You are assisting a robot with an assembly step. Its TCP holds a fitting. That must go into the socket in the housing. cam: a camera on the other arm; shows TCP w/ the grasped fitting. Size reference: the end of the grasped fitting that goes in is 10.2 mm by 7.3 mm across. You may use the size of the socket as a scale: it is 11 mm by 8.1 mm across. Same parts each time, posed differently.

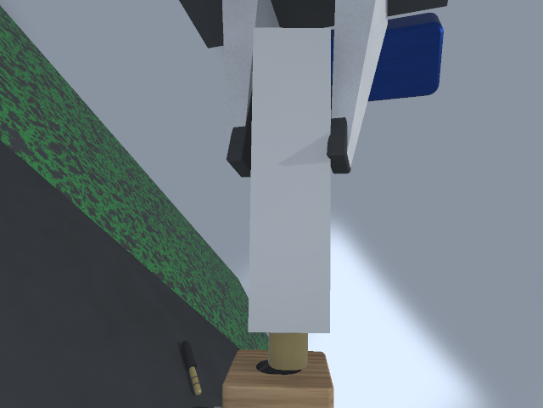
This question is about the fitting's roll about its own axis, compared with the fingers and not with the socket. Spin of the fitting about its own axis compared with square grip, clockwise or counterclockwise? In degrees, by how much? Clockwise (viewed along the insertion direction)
Counterclockwise, 18.1 deg
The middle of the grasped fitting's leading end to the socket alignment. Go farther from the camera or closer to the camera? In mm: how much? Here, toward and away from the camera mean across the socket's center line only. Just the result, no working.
Farther, 1 mm
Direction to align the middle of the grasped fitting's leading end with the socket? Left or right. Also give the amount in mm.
Left, 2 mm
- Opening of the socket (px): (279, 366)

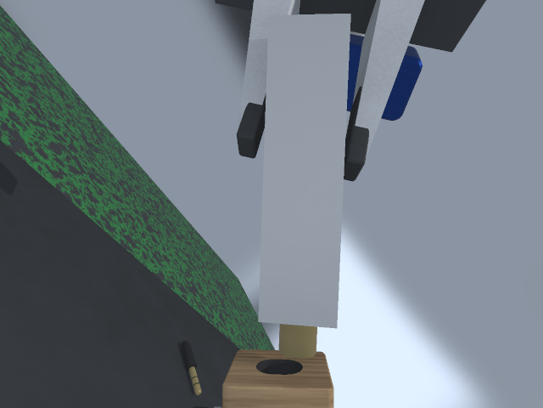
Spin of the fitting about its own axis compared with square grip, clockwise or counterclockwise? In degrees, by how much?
Clockwise, 3.1 deg
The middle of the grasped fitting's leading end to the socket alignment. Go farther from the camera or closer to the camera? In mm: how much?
Closer, 3 mm
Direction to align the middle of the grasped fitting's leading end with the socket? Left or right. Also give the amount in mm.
Left, 5 mm
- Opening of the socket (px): (279, 366)

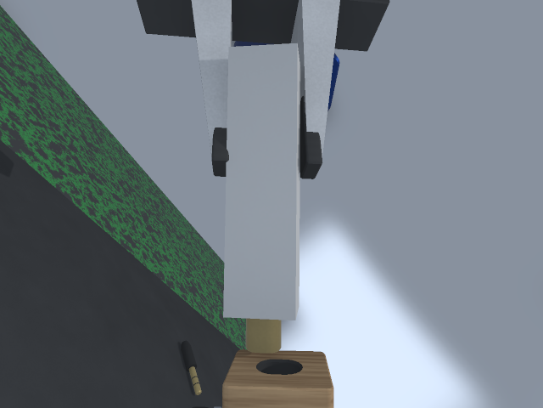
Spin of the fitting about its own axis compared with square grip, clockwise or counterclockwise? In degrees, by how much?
Clockwise, 14.3 deg
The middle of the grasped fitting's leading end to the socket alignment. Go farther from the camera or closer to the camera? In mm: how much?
Closer, 8 mm
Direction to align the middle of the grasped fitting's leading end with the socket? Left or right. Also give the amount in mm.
Right, 4 mm
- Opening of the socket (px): (279, 366)

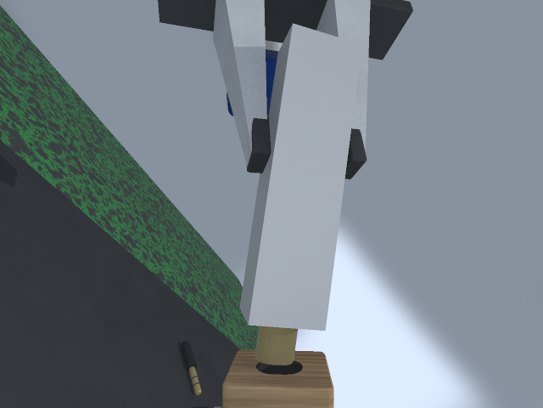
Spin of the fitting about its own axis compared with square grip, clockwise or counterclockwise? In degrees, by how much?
0.0 deg
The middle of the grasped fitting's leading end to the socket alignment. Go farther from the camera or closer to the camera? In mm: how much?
0 mm
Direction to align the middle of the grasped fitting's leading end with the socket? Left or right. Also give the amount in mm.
Right, 1 mm
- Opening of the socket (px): (279, 366)

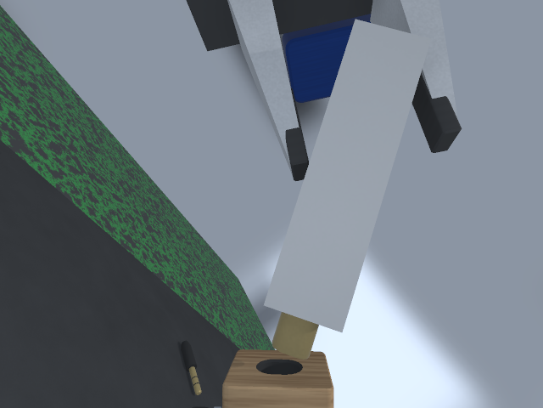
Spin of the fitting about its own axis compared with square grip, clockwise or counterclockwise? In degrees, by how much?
Counterclockwise, 0.8 deg
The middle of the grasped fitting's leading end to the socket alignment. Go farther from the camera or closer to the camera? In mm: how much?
Farther, 2 mm
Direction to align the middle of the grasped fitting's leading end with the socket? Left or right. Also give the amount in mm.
Left, 3 mm
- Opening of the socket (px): (279, 366)

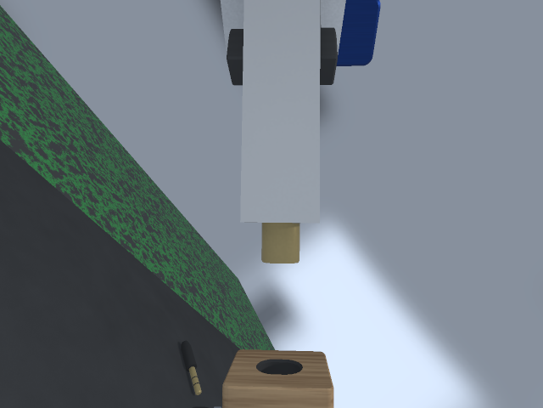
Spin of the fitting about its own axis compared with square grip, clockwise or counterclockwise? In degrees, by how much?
0.0 deg
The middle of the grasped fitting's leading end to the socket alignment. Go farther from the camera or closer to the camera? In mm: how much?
0 mm
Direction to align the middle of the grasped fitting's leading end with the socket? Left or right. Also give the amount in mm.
0 mm
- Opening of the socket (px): (279, 366)

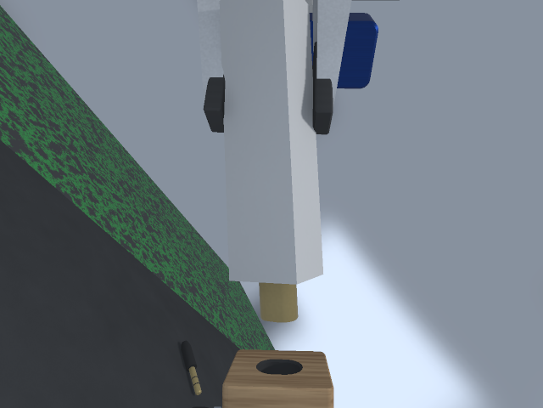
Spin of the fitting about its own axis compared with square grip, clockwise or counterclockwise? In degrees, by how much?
Clockwise, 28.1 deg
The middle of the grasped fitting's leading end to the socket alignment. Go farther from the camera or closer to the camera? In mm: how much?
Farther, 1 mm
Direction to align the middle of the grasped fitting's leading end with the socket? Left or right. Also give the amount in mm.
0 mm
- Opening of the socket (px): (279, 366)

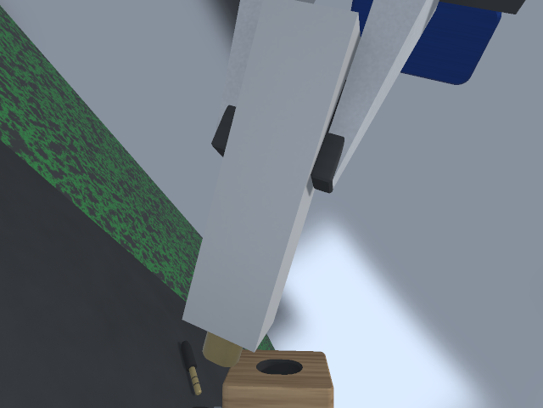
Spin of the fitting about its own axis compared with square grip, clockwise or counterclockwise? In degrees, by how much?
Counterclockwise, 0.2 deg
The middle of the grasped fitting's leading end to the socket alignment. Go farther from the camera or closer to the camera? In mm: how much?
Closer, 2 mm
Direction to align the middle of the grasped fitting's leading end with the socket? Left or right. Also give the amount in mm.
Right, 15 mm
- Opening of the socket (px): (279, 366)
